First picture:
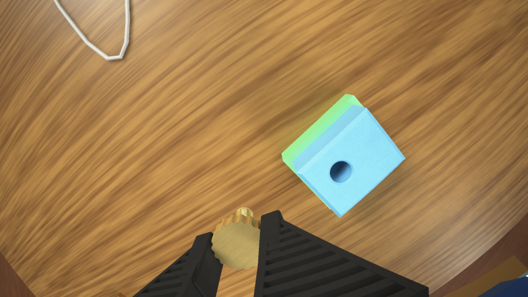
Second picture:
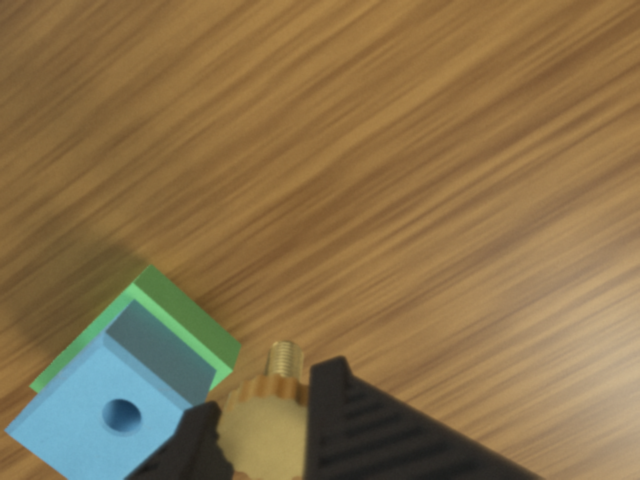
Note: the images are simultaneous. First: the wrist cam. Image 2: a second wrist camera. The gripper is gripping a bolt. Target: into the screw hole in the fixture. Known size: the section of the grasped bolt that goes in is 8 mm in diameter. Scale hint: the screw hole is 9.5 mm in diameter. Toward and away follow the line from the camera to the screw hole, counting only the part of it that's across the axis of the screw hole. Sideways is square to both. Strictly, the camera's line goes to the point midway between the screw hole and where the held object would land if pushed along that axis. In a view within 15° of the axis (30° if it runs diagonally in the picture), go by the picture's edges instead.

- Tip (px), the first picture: [244, 215]
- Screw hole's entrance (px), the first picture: [341, 172]
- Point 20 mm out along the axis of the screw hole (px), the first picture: [355, 190]
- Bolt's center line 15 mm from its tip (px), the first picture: [241, 231]
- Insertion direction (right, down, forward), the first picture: [0.00, -0.22, 0.97]
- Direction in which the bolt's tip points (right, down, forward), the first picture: [-0.01, -0.17, 0.98]
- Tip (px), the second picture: [286, 354]
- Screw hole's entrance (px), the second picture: [120, 417]
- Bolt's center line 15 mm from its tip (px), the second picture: [278, 397]
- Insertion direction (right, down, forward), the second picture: [0.02, -0.31, 0.95]
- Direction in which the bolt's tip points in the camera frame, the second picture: [0.04, -0.36, 0.93]
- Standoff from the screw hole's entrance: 1.3 mm
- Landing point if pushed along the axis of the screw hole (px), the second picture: [286, 351]
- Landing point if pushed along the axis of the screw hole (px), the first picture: [244, 214]
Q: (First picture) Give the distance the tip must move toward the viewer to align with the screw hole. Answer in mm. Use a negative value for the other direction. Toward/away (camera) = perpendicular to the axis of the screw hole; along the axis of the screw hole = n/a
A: 8.8
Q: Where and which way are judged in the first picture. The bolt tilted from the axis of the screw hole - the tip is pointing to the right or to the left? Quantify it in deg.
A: 1.3° left
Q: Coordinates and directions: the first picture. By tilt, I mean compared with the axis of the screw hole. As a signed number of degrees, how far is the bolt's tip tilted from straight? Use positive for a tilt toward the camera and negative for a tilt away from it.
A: -2.7°
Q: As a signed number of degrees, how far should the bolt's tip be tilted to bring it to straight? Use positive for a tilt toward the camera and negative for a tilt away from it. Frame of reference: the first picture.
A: +2.7°
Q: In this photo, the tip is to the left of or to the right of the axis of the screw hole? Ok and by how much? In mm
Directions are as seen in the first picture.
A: 43.3 mm left
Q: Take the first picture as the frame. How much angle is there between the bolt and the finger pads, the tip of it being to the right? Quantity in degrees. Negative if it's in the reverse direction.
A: -3.1
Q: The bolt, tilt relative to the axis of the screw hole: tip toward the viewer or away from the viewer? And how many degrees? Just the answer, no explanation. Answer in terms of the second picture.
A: 3.0° toward
